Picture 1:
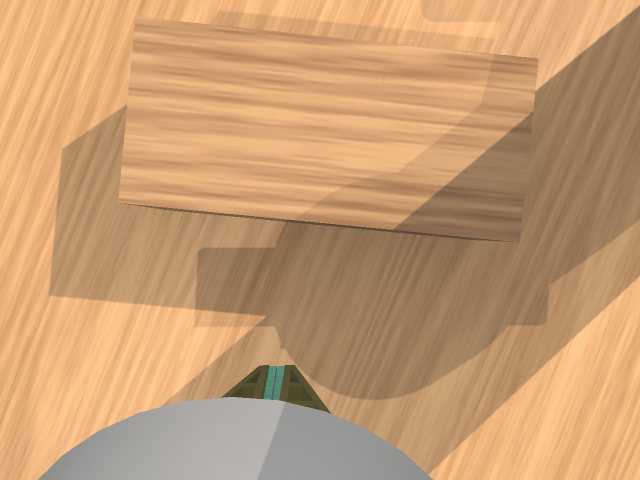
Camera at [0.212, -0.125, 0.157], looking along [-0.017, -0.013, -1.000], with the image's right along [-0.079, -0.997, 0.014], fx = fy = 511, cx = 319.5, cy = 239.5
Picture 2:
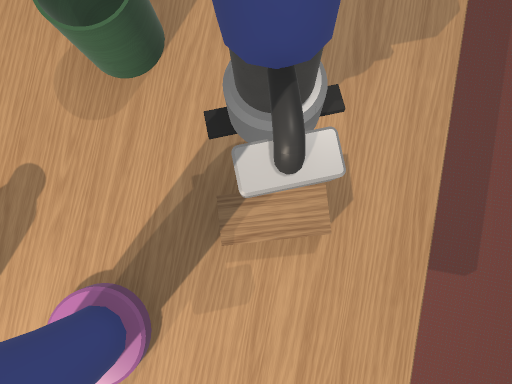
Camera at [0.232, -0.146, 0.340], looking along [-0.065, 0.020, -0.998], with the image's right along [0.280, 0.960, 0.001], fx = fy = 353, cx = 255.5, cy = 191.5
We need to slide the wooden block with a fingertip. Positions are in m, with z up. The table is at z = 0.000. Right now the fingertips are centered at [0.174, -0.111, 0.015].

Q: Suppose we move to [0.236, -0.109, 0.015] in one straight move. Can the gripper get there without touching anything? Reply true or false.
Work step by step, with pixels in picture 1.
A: Path of the gripper's tip: [277, 373] to [249, 150]
Height above the table: 0.015 m to 0.015 m
After 0.042 m, a finger hits the wooden block at [276, 218].
Answer: false

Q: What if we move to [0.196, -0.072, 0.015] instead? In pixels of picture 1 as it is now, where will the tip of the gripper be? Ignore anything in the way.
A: [130, 304]

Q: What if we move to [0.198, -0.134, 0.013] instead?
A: [349, 281]

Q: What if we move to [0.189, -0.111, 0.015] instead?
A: [273, 319]

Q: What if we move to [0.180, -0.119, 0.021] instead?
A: [300, 353]

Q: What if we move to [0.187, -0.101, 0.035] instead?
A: [222, 346]

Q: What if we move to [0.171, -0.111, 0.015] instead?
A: [278, 384]
